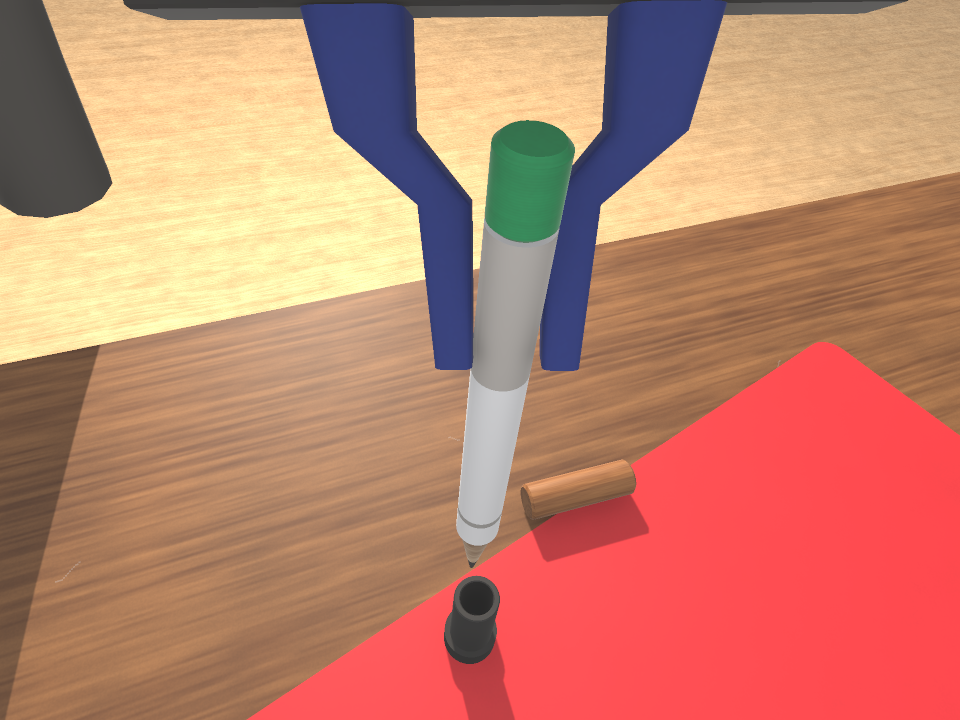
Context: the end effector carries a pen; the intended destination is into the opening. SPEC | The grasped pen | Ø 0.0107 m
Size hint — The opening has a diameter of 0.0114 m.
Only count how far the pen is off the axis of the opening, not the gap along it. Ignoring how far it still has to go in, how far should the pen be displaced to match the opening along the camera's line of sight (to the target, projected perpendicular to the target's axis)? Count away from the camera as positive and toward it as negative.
+7 mm
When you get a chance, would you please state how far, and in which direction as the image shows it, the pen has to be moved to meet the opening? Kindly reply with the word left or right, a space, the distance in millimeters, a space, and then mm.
right 3 mm
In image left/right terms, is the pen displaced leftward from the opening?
Yes
